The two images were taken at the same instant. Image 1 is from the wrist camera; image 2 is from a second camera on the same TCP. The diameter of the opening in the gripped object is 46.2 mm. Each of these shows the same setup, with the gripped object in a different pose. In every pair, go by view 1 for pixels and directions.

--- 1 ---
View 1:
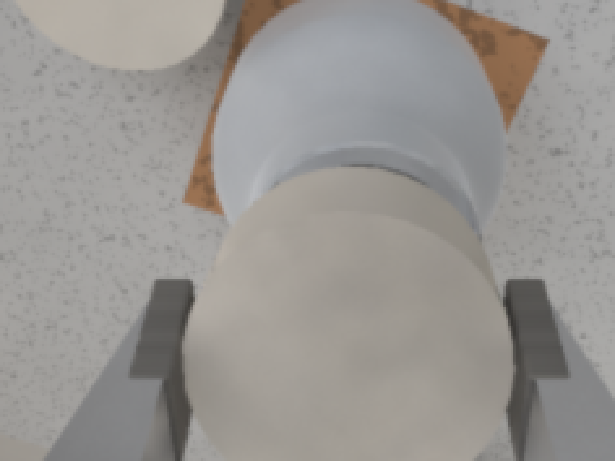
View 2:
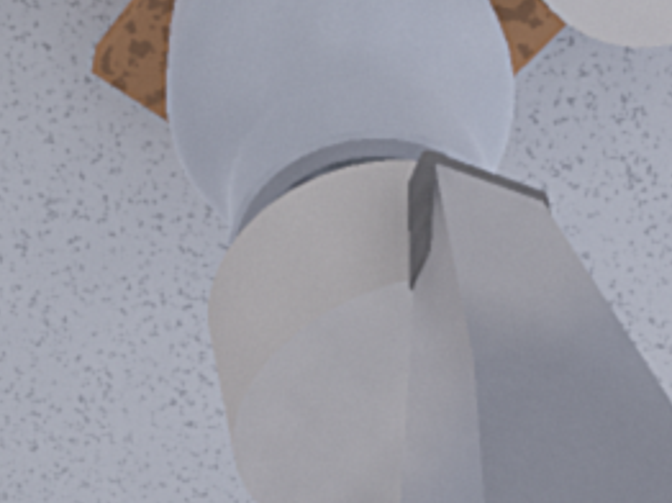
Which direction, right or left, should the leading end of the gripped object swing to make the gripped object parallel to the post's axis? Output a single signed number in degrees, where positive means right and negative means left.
-2

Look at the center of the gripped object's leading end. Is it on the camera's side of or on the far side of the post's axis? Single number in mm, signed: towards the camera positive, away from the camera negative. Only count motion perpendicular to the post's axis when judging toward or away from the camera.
-1.9
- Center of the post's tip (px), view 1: (361, 256)
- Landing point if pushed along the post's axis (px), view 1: (351, 265)
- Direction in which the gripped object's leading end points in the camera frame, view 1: [0.03, -0.35, 0.93]

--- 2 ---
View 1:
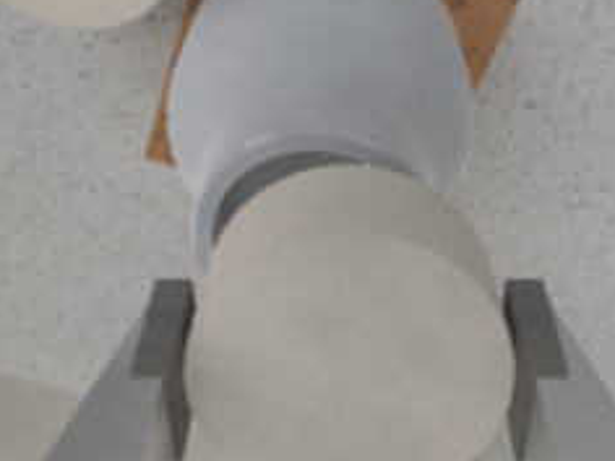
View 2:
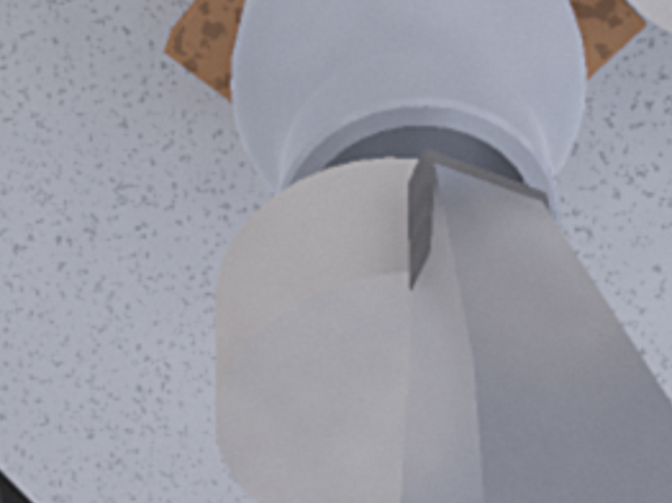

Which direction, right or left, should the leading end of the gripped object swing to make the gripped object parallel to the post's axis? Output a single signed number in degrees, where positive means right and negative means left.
0

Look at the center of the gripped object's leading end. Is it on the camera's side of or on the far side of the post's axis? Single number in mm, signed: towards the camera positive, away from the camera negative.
-3.7
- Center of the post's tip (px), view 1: (314, 242)
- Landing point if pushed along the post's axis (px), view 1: (349, 260)
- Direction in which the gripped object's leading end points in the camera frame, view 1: [0.00, -0.47, 0.88]
